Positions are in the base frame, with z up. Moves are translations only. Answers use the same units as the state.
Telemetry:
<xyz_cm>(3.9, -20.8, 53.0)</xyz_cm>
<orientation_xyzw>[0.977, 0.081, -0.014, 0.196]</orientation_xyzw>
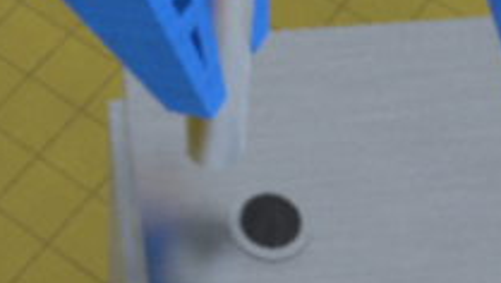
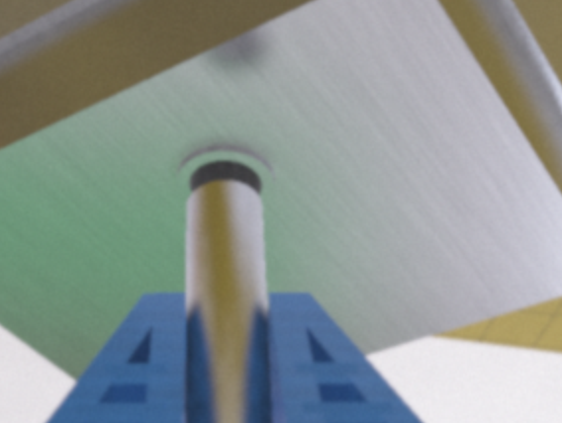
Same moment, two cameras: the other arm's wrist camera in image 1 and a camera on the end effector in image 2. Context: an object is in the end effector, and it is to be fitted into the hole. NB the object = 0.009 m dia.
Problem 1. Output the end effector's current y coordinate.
-20.8

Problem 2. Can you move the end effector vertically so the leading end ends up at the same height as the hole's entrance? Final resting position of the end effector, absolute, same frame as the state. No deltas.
(3.9, -20.8, 51.7)

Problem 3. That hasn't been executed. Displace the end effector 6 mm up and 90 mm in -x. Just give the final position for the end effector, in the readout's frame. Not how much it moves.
(-5.1, -20.8, 53.6)
